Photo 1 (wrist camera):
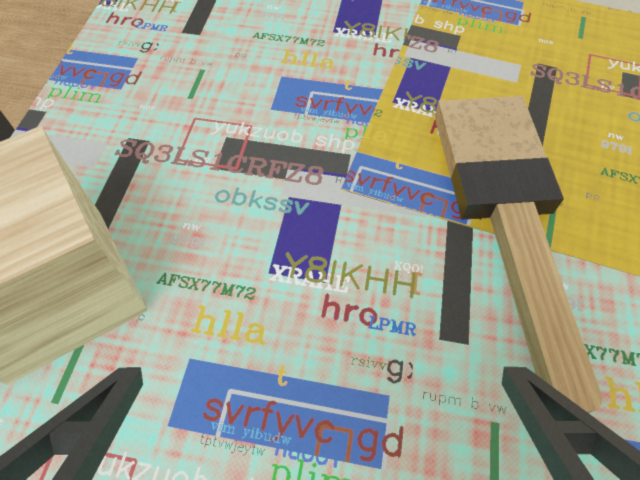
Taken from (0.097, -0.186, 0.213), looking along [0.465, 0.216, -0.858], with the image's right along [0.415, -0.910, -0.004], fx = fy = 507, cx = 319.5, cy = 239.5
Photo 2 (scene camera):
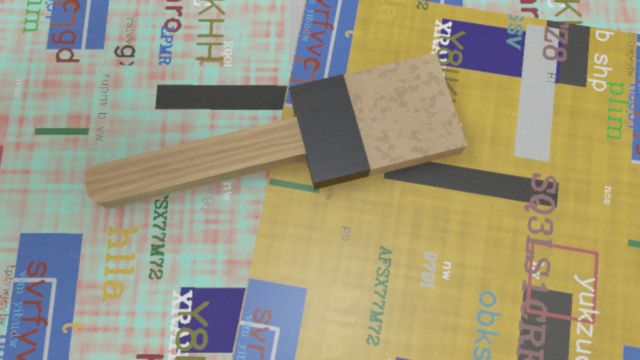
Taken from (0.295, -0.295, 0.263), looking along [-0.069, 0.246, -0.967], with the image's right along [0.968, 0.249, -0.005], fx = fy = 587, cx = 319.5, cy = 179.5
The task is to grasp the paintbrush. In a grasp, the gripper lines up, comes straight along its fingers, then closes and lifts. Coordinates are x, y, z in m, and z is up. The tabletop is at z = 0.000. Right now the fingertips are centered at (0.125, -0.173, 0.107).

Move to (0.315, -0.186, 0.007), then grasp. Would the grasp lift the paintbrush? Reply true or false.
true

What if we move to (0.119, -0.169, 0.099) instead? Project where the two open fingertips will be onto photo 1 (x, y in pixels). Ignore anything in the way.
(122, 399) and (464, 399)

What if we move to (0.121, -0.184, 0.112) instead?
(168, 410) and (559, 410)

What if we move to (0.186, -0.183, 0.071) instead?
(311, 247) and (546, 247)

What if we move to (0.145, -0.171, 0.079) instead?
(207, 335) and (480, 335)
